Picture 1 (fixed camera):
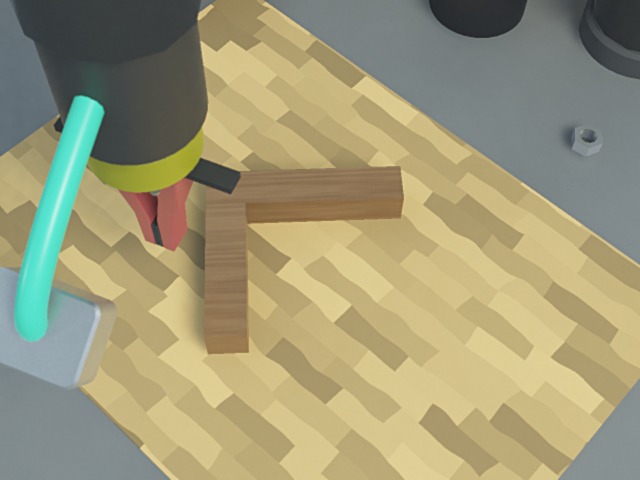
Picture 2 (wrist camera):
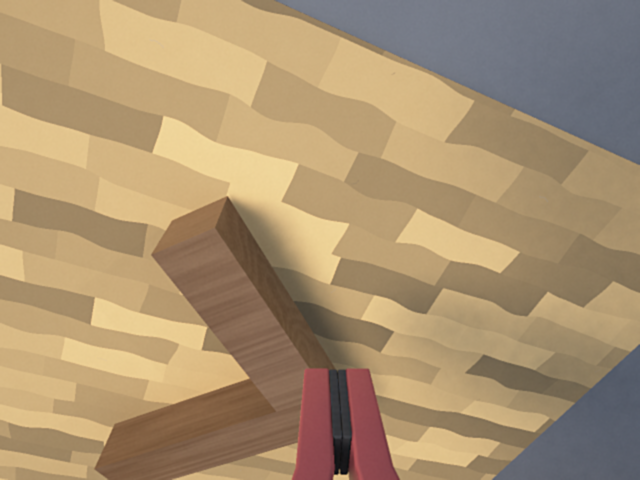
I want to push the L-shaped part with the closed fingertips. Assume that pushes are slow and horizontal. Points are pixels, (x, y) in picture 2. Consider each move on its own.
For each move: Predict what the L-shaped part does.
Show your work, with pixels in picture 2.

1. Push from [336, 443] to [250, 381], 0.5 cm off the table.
Center of mass: [234, 383]
Looking along the push, its line passes 0.1 cm left of the center of mass.
That leaves almost no lever to turn it.
Answer: It slides along with almost no turn.

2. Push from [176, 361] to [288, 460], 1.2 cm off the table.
Center of mass: [234, 383]
Looking along the push, its line passes 1.4 cm right of the center of mass.
Pushing on the right turns it counterclockwise.
Answer: It slides, and turns counterclockwise by about 20° (seen from above).

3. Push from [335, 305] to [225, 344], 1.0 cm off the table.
Center of mass: [234, 383]
Looking along the push, its line passes 2.2 cm right of the center of mass.
Pushing on the right turns it counterclockwise.
Answer: It slides, and turns counterclockwise by about 15° (seen from above).

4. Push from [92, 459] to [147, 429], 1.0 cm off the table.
Center of mass: [234, 383]
Looking along the push, its line passes 0.1 cm right of the center of mass.
That leaves almost no lever to turn it.
Answer: It slides along with almost no turn.

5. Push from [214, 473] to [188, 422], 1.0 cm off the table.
Center of mass: [234, 383]
Looking along the push, its line passes 3.3 cm left of the center of mass.
Pushing on the left turns it clockwise.
Answer: It slides, and turns clockwise by about 15° (seen from above).

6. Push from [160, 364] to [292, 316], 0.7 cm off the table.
Center of mass: [234, 383]
Looking along the push, its line passes 2.2 cm left of the center of mass.
Pushing on the left turns it clockwise.
Answer: It slides, and turns clockwise by about 15° (seen from above).
